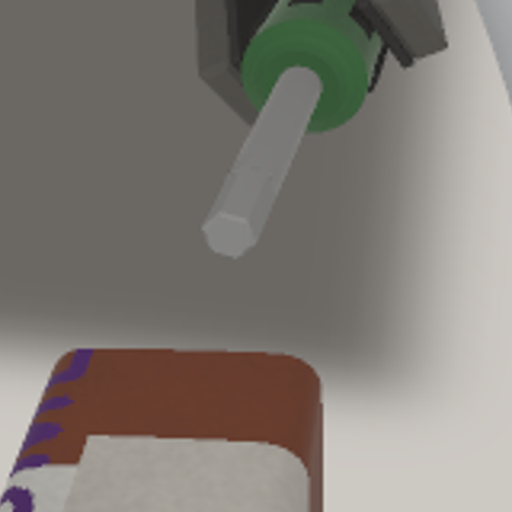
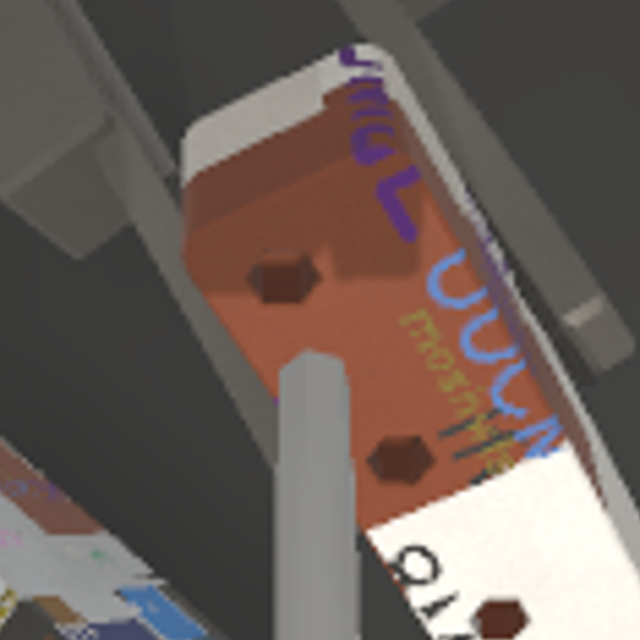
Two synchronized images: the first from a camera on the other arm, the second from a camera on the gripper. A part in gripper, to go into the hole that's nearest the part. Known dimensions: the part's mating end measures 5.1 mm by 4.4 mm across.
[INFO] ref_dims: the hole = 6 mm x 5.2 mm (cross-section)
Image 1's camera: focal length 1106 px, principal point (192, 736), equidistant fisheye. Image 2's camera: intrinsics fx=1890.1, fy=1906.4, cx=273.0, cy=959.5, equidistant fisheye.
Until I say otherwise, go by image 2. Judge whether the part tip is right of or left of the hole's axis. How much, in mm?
Right, 1.7 mm
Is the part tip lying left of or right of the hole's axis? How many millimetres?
Right, 1.7 mm
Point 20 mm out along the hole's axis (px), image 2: (293, 423)
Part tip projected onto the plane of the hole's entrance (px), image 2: (301, 225)
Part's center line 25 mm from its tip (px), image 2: (317, 629)
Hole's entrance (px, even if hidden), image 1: (237, 422)
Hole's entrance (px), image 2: (283, 279)
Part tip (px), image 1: (228, 237)
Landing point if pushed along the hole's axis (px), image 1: (186, 382)
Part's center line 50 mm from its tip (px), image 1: (314, 55)
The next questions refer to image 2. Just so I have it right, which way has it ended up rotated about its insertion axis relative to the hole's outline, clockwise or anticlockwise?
Clockwise
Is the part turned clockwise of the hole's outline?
Yes.
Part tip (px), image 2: (314, 375)
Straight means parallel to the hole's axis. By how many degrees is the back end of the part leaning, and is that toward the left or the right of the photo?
2.5°, toward the left.
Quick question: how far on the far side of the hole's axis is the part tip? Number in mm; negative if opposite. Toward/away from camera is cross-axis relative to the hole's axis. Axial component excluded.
-5.0
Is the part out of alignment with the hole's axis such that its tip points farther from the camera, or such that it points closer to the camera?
Closer
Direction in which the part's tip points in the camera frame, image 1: [-0.24, 0.80, -0.55]
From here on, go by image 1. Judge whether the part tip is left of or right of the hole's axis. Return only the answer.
Left
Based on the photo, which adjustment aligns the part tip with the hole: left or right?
Right
